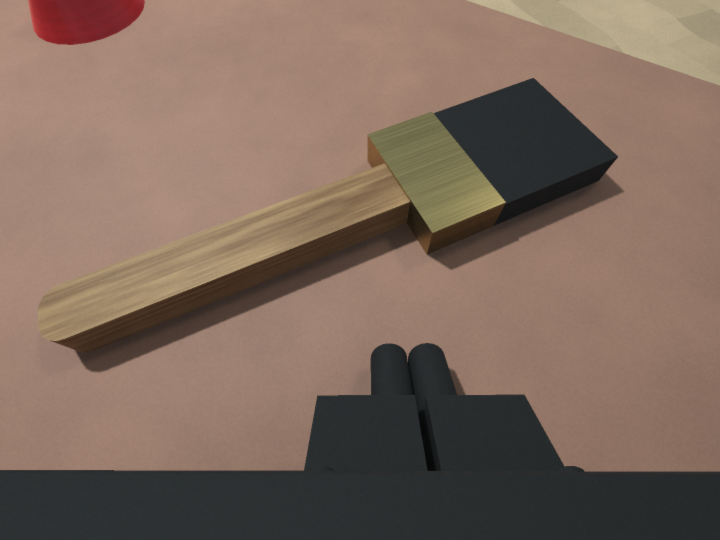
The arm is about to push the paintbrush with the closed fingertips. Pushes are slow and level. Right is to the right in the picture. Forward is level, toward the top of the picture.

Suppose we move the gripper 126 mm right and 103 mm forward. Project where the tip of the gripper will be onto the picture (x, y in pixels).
(712, 93)

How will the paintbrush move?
It slides along with almost no turn.

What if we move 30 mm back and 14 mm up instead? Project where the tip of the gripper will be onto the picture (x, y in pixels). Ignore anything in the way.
(421, 492)

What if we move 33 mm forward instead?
(400, 253)
